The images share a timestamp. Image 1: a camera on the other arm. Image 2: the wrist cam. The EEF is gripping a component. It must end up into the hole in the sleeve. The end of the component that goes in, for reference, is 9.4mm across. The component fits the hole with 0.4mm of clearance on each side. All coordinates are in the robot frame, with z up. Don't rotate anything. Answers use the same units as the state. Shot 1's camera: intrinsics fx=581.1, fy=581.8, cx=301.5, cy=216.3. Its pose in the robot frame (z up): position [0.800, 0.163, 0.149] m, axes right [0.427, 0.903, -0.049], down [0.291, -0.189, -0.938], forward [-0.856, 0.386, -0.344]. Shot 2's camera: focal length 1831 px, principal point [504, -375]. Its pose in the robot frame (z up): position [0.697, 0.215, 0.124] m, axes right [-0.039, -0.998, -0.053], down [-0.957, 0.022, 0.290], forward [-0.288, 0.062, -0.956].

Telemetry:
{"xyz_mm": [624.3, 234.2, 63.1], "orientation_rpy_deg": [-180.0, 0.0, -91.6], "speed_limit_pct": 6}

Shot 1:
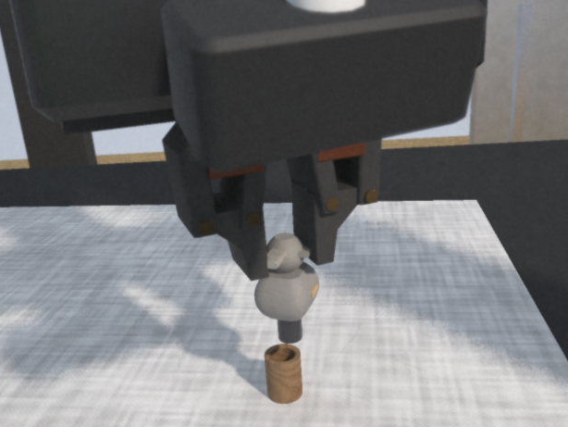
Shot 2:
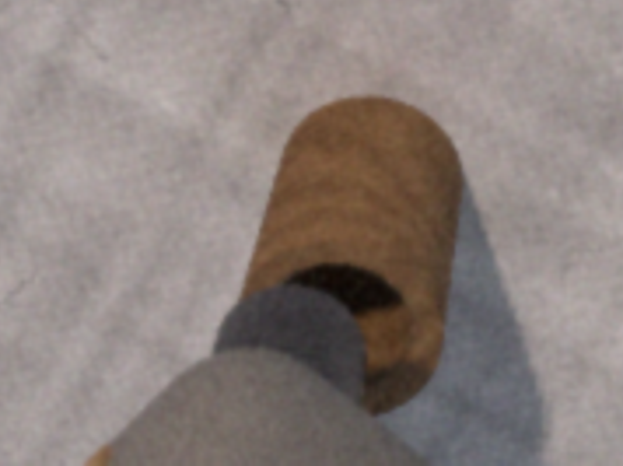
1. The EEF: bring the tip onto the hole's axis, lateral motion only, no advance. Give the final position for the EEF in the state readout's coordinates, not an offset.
[616.3, 233.5, 63.1]
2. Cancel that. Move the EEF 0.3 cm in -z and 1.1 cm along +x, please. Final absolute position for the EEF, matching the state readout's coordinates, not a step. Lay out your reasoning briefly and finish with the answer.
Now at [624.3, 234.2, 63.1]
Move by [11.0, 0.0, -3.0]
x: 624.3 + 11.0 = 635.3
y: 234.2 + 0.0 = 234.2
z: 63.1 - 3.0 = 60.1
=> [635.3, 234.2, 60.1]
